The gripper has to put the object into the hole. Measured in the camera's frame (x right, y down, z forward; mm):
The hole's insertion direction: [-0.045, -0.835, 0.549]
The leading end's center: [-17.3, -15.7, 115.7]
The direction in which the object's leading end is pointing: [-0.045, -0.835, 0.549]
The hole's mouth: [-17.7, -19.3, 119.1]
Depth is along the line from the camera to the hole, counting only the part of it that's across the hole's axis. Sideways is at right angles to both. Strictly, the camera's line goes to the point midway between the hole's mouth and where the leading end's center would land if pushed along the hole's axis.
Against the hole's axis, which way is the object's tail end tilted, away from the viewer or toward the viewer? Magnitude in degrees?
0°

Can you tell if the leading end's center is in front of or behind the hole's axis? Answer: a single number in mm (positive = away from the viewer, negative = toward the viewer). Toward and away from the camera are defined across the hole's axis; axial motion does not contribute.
-1

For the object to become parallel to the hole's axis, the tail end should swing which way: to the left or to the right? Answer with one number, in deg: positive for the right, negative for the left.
0

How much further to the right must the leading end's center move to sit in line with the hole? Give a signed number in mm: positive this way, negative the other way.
0
